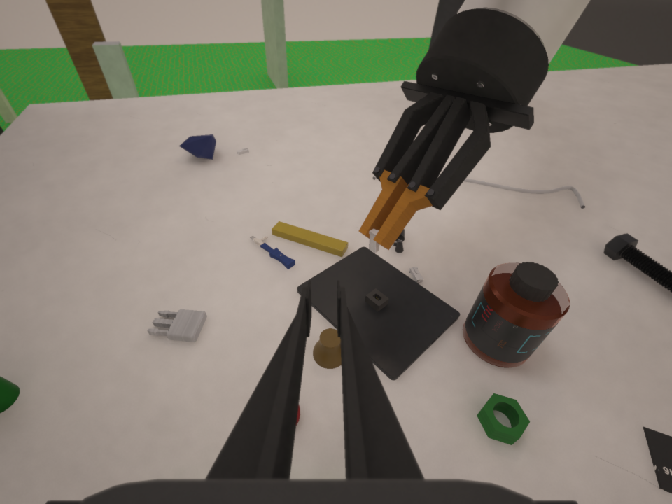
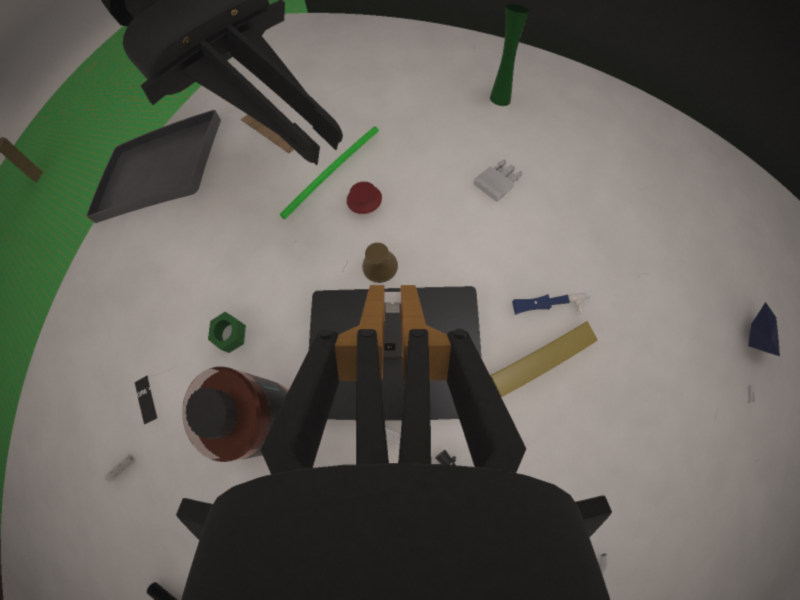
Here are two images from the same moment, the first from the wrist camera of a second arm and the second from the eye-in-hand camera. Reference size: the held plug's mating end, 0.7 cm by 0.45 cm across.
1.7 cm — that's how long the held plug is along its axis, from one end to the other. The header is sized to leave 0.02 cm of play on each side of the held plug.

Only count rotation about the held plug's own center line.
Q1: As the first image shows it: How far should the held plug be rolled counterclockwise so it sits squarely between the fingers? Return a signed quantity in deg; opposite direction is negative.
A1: 0
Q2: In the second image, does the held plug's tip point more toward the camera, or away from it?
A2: Away
